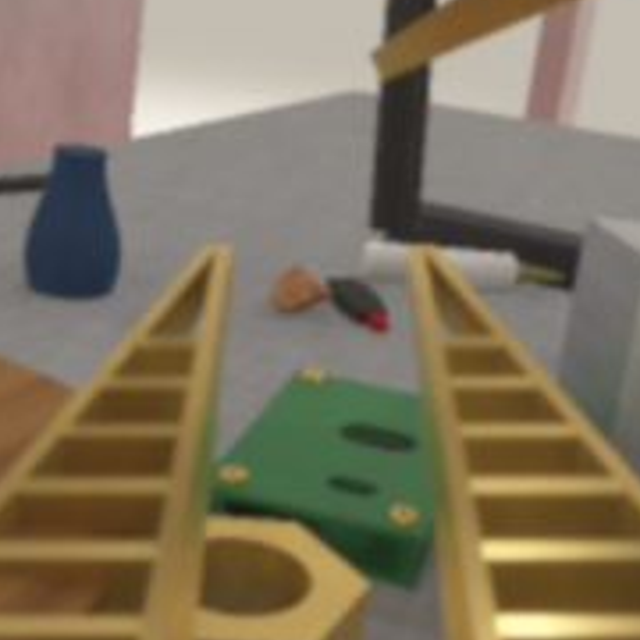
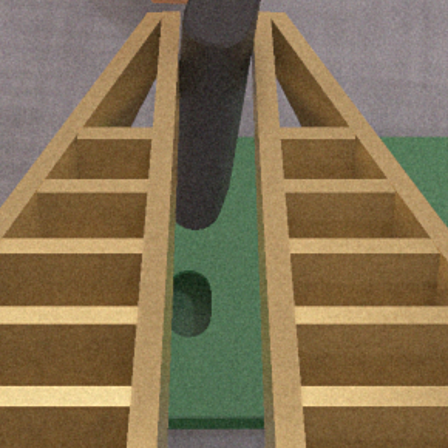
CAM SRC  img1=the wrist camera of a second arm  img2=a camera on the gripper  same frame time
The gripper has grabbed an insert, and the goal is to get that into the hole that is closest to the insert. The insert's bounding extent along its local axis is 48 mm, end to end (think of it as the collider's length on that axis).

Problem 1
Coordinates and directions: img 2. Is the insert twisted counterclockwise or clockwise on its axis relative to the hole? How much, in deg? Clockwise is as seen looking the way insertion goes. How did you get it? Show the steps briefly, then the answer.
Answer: Across its tip, its midline runs from (174, 185) to (224, 201)
Matched to the hole, that would run from (173, 192) to (225, 193)
So it's rolled about 19° clockwise
Final answer: 19° clockwise
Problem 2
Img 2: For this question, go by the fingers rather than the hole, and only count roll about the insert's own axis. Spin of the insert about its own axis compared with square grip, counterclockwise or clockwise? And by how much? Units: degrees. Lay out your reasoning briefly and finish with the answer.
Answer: Across its tip, its midline runs from (174, 185) to (224, 201)
Square in the fingers, that would run from (173, 192) to (225, 194)
So it's rolled about 18° clockwise
Final answer: 18° clockwise
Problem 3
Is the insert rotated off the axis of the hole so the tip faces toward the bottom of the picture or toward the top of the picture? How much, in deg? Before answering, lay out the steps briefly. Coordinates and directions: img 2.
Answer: Tip at (199, 193)
30 mm back along its center line: (212, 85)
If it were straight, that would be at (196, 105)
The difference has a component of 20.7 px toward the top of the picture
At about 8.34 px/mm, that's 20.7 / 8.34 = 2.5 mm
Its upper end leans asin(2.5 / 30) = 5° that way, so its tip points toward the bottom of the picture
Final answer: 5° down
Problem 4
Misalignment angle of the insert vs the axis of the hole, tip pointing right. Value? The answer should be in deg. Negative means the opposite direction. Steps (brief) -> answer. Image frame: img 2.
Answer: Tip at (199, 193)
30 mm back along its center line: (212, 85)
If it were straight, that would be at (196, 105)
The difference has a component of 16.3 px right
At about 9.04 px/mm, that's 16.3 / 9.04 = 1.8 mm
Its upper end leans asin(1.8 / 30) = 3° that way, so its tip points left
Final answer: -3
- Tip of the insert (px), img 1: (393, 230)
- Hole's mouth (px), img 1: (352, 486)
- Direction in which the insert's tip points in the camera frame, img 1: [-0.07, 0.98, 0.20]
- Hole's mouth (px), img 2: (188, 303)
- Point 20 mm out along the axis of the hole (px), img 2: (186, 270)
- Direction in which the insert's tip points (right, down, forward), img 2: [-0.06, 0.48, 0.88]
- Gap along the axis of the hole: 56.3 mm
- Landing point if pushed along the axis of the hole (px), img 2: (203, 303)
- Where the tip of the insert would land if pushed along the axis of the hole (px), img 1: (354, 481)
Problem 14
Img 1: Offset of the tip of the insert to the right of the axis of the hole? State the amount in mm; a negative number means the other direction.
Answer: 0.4
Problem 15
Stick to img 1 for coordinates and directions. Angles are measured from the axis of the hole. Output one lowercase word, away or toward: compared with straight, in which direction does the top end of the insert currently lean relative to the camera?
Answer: away
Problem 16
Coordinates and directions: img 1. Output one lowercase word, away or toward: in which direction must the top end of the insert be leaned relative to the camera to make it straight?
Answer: toward
